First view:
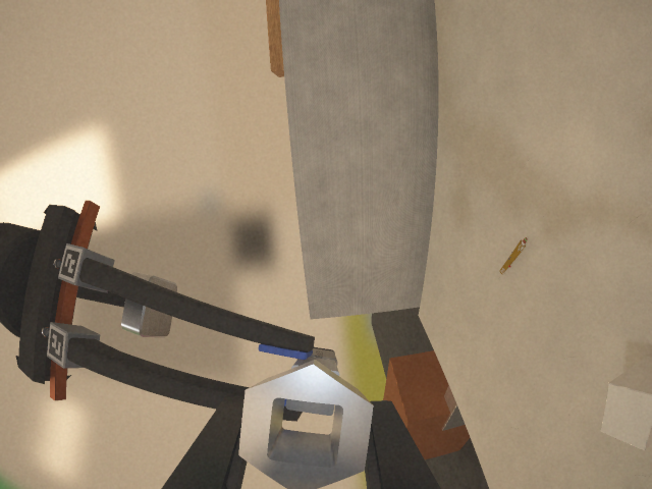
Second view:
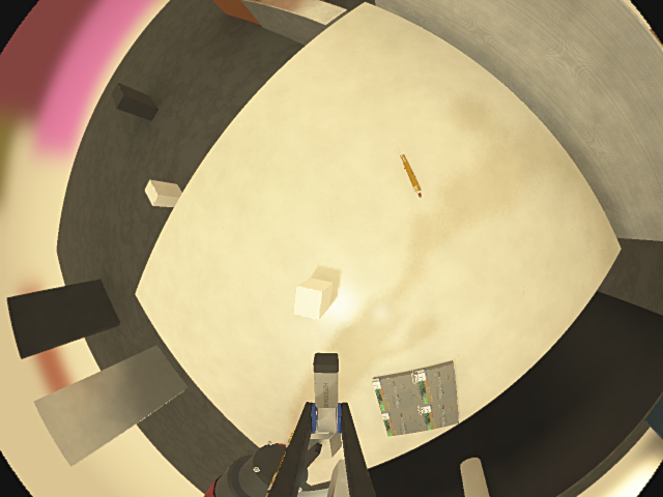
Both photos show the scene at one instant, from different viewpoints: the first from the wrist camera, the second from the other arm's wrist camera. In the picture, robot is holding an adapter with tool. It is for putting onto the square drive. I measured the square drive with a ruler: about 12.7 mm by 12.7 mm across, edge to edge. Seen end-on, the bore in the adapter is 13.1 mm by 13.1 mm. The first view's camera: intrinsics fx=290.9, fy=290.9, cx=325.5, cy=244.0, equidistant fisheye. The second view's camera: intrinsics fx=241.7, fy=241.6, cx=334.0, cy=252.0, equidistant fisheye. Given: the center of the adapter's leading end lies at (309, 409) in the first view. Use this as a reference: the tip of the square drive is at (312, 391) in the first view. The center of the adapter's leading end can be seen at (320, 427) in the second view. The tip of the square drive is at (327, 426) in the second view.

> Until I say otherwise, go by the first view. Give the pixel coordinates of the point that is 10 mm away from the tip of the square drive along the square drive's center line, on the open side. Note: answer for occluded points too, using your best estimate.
(310, 400)
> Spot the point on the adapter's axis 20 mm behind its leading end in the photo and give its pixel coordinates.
(305, 430)
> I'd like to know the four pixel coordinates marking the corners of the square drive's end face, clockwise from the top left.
(292, 364), (340, 371), (332, 416), (285, 408)
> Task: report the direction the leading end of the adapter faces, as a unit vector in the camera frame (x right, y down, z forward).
[-0.02, 0.34, 0.94]
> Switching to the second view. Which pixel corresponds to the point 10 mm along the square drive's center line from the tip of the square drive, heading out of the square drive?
(327, 435)
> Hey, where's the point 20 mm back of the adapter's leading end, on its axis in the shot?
(323, 444)
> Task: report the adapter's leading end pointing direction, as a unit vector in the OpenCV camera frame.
[-0.08, -0.99, -0.09]
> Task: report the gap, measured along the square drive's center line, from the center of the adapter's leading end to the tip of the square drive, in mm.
1.1 mm
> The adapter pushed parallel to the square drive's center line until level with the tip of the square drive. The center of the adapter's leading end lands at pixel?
(320, 426)
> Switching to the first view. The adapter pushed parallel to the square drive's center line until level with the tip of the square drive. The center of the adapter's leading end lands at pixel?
(309, 408)
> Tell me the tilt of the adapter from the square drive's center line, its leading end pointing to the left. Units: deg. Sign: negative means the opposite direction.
1
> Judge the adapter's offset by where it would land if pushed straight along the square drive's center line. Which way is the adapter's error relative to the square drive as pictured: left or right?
Left
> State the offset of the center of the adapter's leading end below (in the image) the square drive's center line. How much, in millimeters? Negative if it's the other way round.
4.9
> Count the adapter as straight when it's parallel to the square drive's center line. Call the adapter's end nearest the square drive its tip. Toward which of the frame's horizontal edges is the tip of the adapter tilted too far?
Toward the bottom edge
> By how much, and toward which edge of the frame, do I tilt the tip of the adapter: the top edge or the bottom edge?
4° toward the top edge
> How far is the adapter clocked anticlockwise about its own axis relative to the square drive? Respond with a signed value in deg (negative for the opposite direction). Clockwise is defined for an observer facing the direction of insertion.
2
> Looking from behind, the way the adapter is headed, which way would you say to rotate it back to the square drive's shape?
Clockwise.
